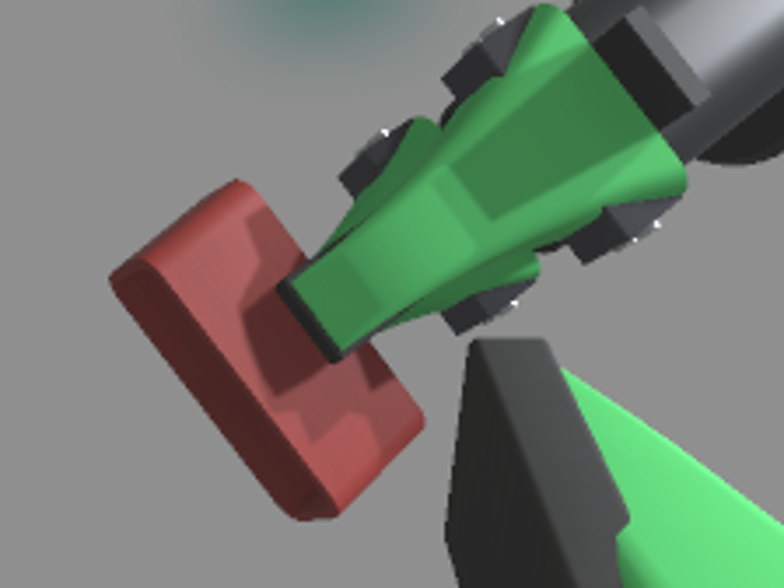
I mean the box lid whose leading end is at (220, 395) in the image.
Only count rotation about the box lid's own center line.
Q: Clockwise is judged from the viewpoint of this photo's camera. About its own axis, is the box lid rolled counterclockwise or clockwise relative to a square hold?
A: clockwise

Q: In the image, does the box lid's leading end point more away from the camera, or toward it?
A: toward

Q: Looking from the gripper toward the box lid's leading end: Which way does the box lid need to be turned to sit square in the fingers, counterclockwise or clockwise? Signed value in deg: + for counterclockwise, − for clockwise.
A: -9

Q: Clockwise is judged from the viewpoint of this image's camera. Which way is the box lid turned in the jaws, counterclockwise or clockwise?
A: clockwise
